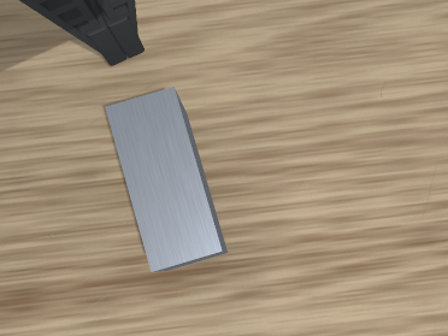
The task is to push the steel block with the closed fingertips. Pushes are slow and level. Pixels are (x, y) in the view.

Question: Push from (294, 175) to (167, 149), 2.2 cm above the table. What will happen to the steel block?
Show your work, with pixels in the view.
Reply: In the view, it goes mostly left.
The center of mass is at (171, 185).
The push's line passes above the center of mass.
Pushing left, above the center of mass, turns it counterclockwise.
Answer: It slides, and turns counterclockwise by about 25° (seen from above).
